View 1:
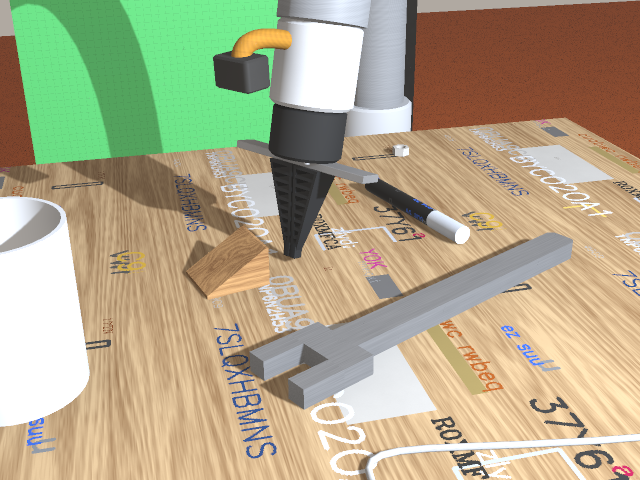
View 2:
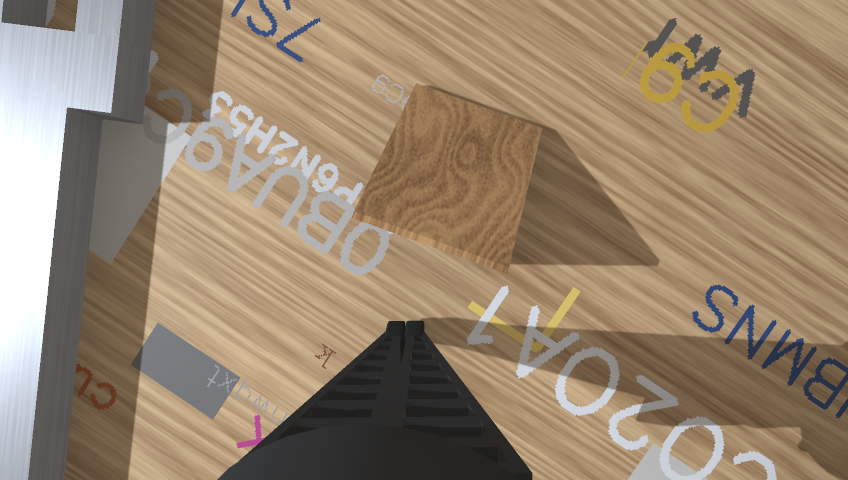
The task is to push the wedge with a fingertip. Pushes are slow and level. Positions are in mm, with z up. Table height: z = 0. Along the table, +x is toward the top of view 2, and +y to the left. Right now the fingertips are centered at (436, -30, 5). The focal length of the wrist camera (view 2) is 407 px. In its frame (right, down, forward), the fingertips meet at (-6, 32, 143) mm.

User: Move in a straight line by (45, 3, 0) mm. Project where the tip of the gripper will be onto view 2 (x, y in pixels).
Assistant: (396, 202)

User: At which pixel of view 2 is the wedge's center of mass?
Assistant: (448, 191)

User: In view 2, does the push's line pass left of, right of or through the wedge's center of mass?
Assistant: Left of it

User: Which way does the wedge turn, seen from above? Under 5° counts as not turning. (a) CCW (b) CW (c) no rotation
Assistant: b
